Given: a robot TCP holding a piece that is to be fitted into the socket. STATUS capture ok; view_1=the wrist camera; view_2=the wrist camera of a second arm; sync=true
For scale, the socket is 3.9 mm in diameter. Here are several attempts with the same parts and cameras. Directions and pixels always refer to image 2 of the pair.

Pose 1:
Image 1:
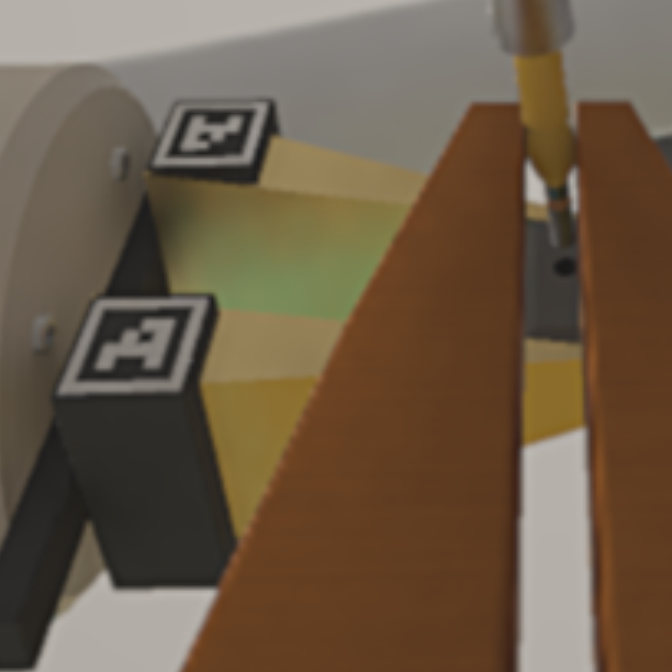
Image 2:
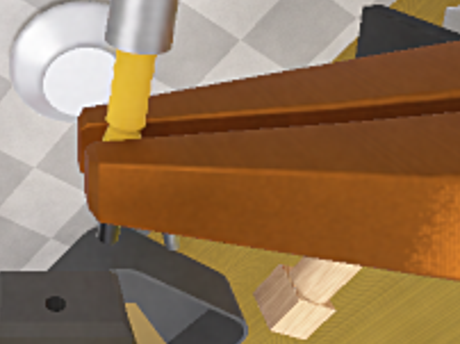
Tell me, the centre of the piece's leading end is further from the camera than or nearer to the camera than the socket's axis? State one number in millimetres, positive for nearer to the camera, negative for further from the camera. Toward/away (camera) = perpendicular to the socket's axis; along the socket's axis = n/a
-1.4
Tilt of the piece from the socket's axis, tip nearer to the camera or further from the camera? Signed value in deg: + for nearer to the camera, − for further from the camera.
-3
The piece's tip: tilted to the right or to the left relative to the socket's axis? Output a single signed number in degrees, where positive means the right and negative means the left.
-4
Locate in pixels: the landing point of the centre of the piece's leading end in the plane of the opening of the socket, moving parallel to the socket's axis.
[103, 303]
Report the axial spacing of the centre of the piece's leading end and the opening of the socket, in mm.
13.9 mm

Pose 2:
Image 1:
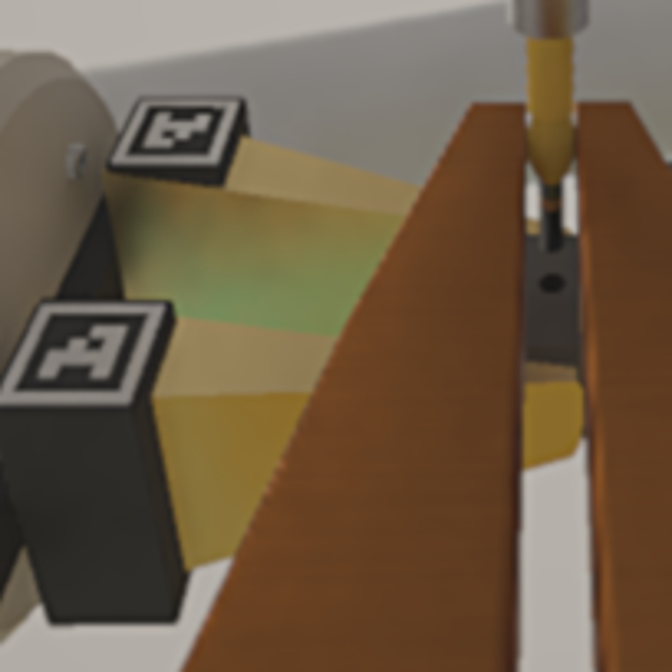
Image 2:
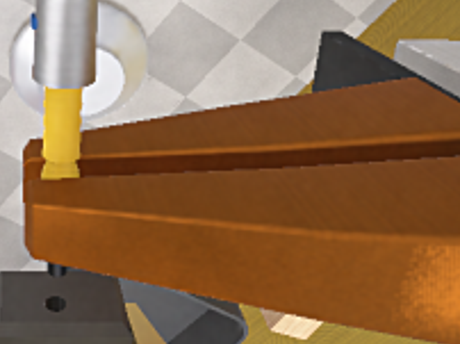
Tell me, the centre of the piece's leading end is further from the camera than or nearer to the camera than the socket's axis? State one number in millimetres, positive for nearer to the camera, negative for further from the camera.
0.0
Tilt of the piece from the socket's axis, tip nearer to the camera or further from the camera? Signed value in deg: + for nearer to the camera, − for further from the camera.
0
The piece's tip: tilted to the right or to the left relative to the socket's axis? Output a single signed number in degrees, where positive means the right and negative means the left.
0
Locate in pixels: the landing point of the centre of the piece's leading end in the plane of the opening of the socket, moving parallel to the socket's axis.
[55, 303]
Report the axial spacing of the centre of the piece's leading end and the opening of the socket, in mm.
7.2 mm
